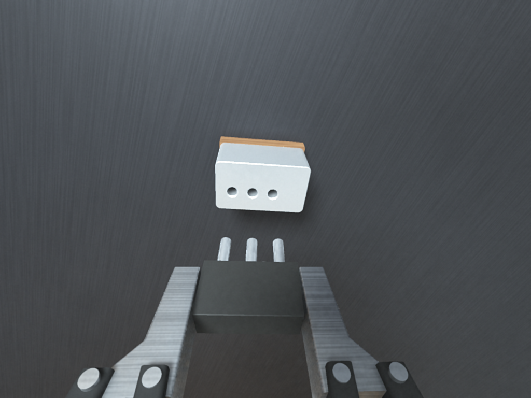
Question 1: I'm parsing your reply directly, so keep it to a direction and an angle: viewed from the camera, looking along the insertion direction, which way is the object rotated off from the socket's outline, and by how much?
counterclockwise 3°
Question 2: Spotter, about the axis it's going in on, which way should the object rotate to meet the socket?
Clockwise
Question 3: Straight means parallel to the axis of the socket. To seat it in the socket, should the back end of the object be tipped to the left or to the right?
right
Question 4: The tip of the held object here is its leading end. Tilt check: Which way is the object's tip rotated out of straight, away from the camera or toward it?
The tip is rotated 4° toward the camera.
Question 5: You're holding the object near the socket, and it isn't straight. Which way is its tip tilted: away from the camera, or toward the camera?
toward
